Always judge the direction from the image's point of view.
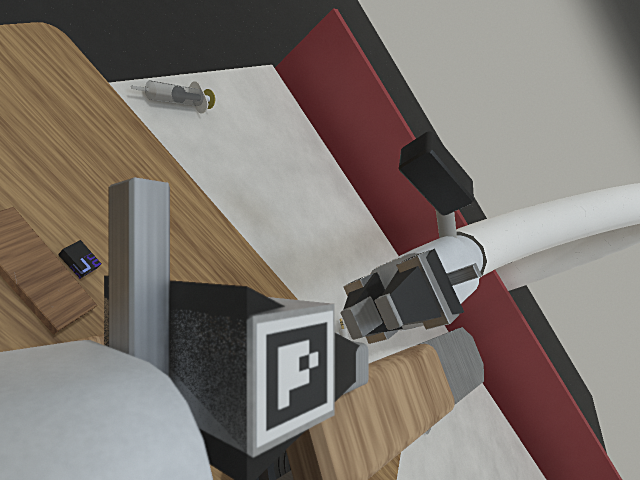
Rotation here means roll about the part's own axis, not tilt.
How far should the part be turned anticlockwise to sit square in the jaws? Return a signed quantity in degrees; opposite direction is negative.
-22

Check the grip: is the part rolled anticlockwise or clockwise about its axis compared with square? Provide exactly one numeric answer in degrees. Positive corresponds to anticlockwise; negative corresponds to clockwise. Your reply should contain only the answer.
22
